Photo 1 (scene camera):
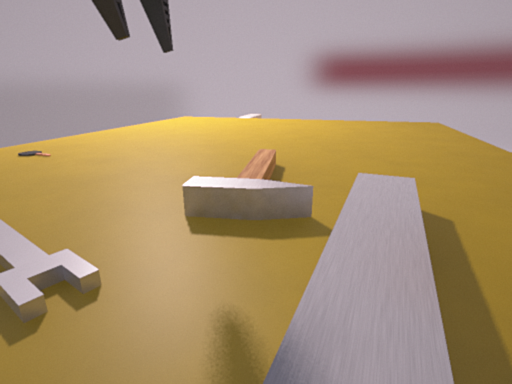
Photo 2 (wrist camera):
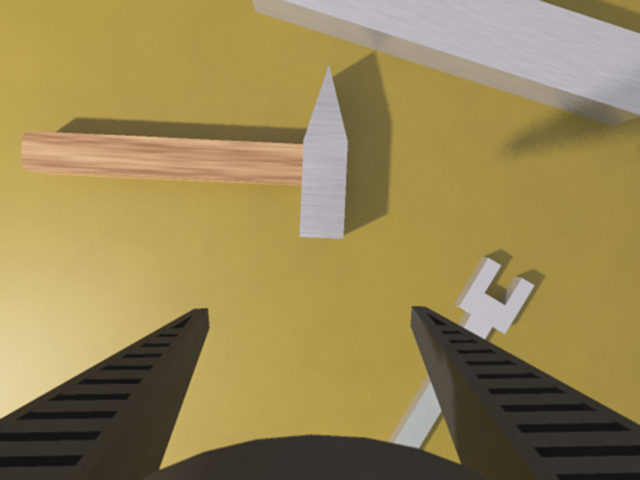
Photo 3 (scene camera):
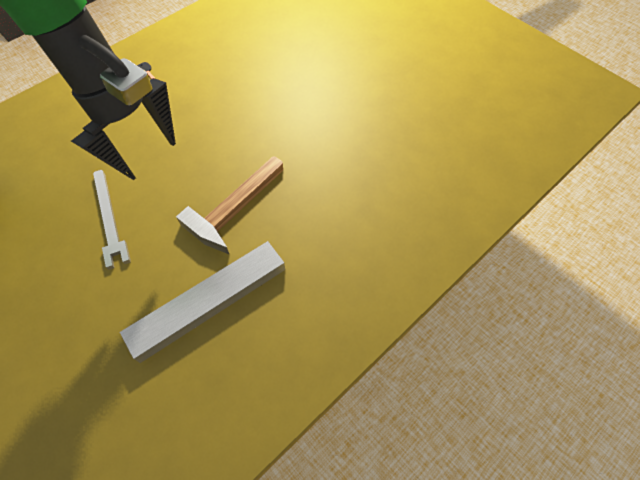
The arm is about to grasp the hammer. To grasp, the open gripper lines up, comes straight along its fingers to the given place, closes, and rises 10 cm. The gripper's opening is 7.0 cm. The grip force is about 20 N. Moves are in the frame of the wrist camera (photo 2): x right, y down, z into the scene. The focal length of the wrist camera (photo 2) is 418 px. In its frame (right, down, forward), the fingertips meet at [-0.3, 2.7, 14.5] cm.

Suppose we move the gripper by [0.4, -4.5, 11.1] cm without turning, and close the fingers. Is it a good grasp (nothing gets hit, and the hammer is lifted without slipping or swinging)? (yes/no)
yes

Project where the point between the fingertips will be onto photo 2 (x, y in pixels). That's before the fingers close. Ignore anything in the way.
[320, 210]

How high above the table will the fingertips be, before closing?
1.3 cm

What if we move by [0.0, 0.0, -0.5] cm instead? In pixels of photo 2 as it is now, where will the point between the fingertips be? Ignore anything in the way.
[310, 319]

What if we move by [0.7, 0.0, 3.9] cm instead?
[327, 300]

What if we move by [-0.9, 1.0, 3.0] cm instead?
[290, 327]

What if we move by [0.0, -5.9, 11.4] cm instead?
[314, 187]
